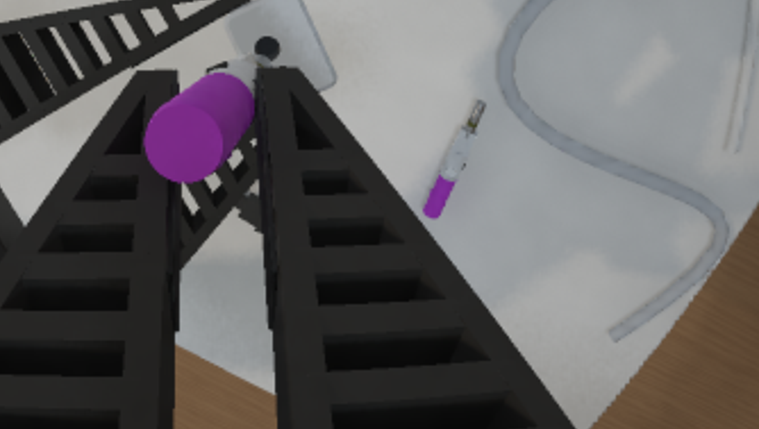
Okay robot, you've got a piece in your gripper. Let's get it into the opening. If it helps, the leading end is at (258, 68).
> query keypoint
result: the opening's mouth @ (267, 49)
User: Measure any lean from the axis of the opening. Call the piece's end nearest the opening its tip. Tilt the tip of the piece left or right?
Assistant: Left
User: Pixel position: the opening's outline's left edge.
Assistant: (254, 48)
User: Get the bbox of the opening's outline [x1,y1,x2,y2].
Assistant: [254, 36, 280, 61]
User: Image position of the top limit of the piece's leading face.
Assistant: (258, 54)
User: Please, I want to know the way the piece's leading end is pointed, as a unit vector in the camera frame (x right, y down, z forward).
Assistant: [0.20, -0.21, 0.96]
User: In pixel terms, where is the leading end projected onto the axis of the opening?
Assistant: (268, 65)
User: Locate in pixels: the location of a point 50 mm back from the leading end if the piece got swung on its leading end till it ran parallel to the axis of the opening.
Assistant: (256, 124)
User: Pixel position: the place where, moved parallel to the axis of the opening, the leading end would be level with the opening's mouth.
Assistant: (259, 51)
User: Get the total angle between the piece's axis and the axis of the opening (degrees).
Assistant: 7°
